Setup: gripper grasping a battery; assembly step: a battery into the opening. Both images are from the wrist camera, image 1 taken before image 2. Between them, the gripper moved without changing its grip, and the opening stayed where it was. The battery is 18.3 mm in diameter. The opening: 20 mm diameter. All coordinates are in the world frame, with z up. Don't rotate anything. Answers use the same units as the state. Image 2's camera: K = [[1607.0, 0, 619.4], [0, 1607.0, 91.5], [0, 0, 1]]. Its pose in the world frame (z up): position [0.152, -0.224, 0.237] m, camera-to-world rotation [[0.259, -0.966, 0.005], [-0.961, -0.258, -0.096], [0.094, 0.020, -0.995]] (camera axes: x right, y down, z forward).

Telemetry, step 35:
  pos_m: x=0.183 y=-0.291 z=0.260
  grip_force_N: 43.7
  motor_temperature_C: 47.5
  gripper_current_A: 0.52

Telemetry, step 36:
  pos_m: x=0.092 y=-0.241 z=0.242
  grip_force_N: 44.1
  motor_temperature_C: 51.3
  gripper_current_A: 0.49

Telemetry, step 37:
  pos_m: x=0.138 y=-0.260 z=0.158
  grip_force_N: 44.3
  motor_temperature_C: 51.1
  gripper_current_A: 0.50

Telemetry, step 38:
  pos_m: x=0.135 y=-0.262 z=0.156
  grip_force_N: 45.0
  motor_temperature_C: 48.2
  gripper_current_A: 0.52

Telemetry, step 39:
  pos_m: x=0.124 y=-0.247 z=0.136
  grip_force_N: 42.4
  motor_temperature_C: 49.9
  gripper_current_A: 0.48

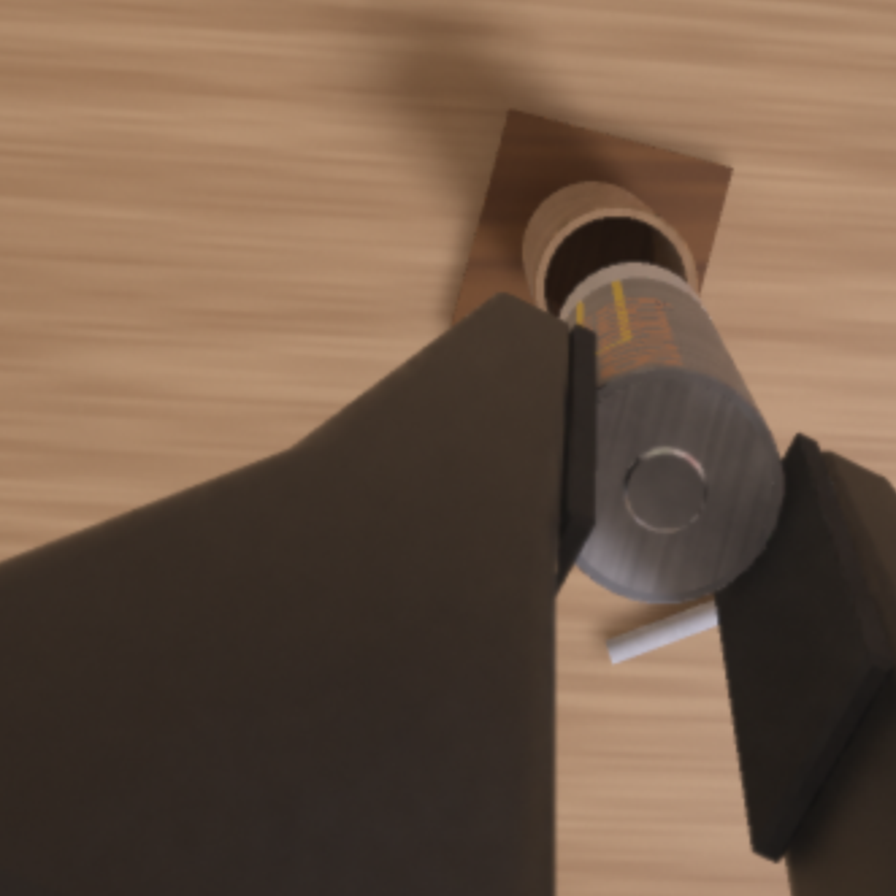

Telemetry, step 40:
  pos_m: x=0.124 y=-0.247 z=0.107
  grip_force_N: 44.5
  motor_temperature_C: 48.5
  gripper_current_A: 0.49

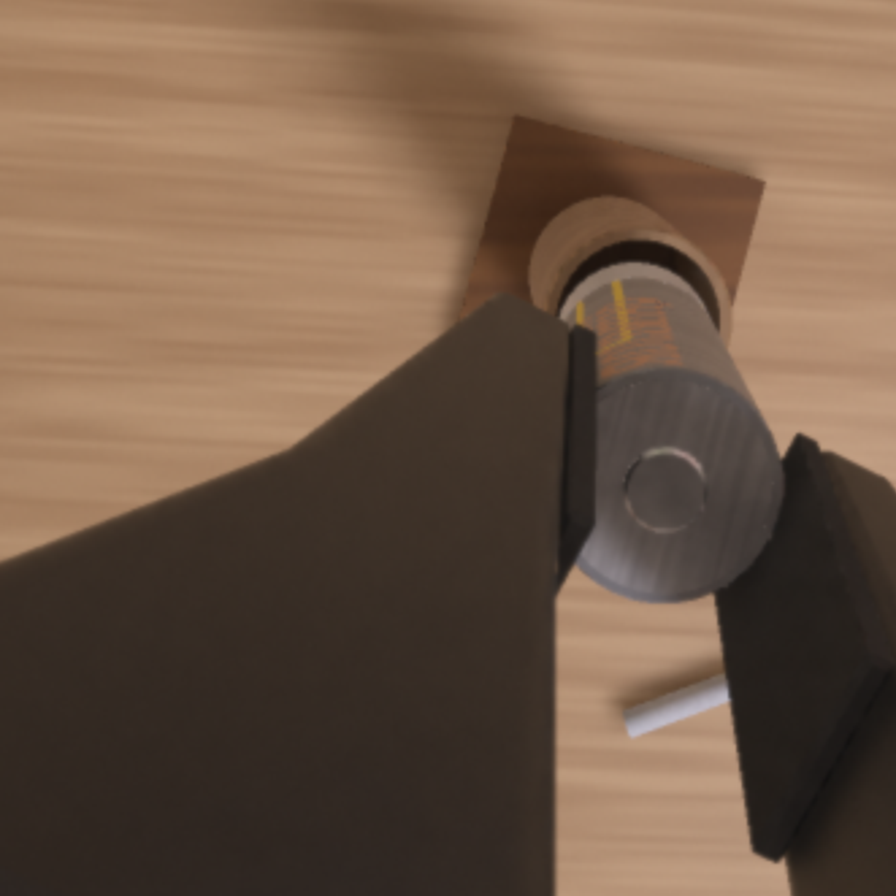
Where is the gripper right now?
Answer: x=0.124 y=-0.247 z=0.107
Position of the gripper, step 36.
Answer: x=0.092 y=-0.241 z=0.242
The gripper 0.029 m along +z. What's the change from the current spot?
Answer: x=0.000 y=0.000 z=0.029
